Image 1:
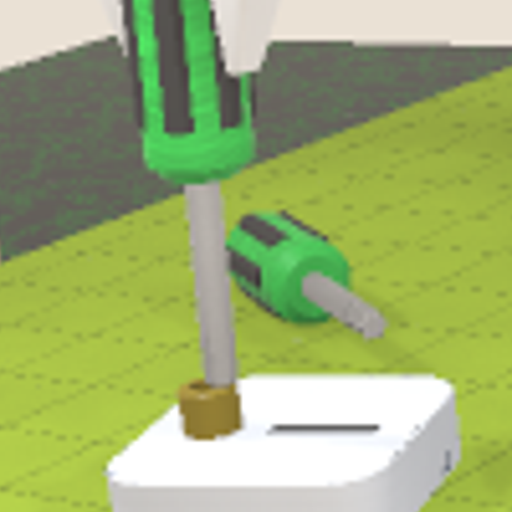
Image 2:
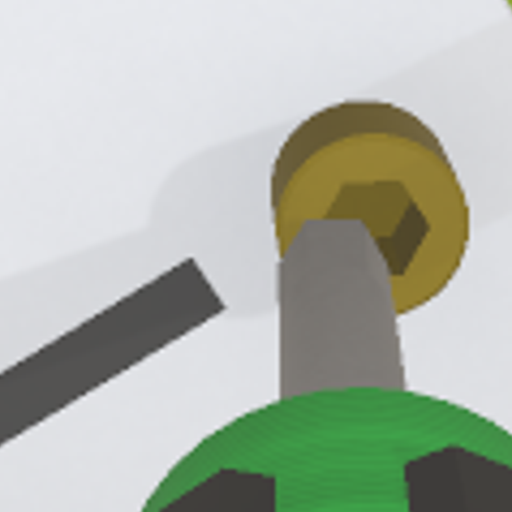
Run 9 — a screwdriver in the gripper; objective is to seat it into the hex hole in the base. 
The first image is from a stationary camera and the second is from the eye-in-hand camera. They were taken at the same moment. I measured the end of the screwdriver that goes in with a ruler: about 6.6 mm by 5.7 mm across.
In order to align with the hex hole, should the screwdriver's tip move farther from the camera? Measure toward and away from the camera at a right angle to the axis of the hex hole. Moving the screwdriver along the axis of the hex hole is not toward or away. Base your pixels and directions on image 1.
Yes

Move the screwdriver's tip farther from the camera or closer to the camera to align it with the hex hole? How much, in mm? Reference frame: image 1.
1.0 mm farther

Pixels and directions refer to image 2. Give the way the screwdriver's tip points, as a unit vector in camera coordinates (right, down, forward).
[0.00, -0.29, 0.96]

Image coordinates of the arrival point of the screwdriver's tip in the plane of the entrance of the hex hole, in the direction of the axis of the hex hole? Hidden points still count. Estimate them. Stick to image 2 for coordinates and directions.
(332, 259)

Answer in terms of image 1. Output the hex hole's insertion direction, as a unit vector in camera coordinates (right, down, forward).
[0.11, 0.91, 0.41]

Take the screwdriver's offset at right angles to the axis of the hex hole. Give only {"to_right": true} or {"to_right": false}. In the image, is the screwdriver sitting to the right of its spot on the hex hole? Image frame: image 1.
{"to_right": true}

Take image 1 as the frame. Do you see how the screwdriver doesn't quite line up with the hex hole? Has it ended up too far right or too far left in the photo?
It's ended up too far right.

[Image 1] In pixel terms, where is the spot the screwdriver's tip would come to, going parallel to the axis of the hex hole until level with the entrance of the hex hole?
(222, 384)

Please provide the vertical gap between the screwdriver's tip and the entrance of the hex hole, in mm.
0.4

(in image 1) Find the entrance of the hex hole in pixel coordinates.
(206, 385)

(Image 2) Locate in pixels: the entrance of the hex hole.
(373, 229)

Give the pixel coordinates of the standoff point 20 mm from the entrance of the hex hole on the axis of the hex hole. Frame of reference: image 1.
(191, 284)

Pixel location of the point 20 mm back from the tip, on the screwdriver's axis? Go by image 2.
(342, 391)

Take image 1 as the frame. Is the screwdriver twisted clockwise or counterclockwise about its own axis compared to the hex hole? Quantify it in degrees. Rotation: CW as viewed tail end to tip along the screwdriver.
3 degrees clockwise

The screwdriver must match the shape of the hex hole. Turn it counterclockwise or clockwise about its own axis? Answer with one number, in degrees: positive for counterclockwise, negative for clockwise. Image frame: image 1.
3

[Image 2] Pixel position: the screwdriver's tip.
(332, 261)

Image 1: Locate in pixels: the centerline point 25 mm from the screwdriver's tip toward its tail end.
(209, 255)

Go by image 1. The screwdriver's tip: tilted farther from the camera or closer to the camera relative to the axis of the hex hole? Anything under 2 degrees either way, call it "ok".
ok

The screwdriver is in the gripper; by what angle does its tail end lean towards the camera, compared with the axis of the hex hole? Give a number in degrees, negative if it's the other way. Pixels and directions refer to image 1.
1

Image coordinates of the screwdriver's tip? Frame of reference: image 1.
(221, 382)
